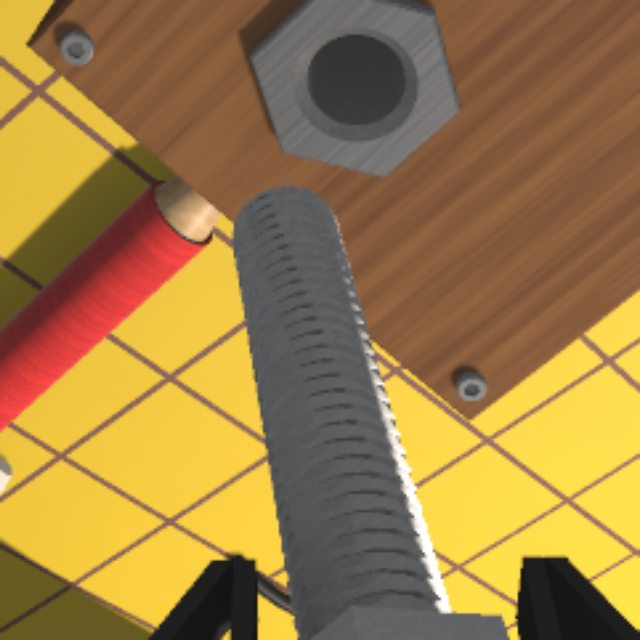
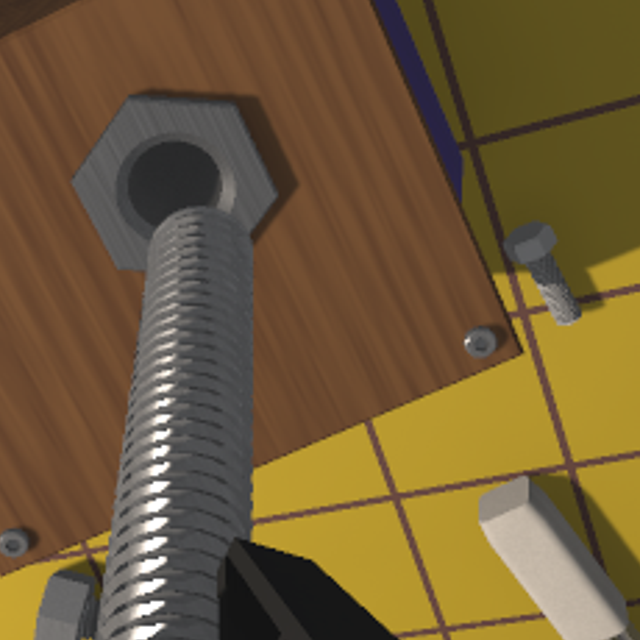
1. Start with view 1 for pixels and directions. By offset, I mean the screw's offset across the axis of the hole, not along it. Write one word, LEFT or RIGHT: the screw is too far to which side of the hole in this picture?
LEFT
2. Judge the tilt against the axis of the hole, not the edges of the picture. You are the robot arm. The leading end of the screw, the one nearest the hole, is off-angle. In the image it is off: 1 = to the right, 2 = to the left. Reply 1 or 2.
2
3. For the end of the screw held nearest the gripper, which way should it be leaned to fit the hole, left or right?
left
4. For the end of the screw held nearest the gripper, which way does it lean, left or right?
right
